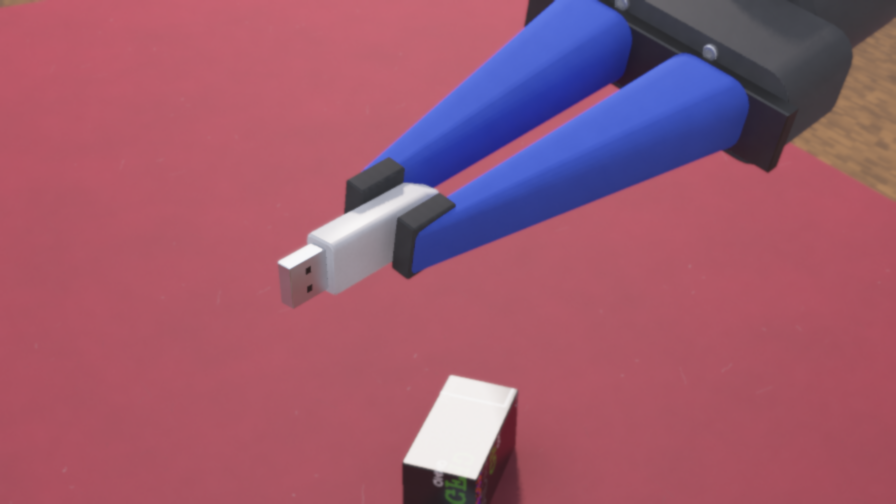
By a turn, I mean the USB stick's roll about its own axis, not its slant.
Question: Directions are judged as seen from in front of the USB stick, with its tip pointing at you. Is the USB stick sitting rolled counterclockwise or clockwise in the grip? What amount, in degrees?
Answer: Counterclockwise, 12°
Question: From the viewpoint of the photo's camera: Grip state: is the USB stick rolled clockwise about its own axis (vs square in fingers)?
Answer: No
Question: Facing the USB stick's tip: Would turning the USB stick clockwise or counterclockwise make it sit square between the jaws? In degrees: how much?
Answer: Clockwise, 12°
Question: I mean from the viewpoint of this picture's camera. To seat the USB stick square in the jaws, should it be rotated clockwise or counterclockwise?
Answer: Clockwise
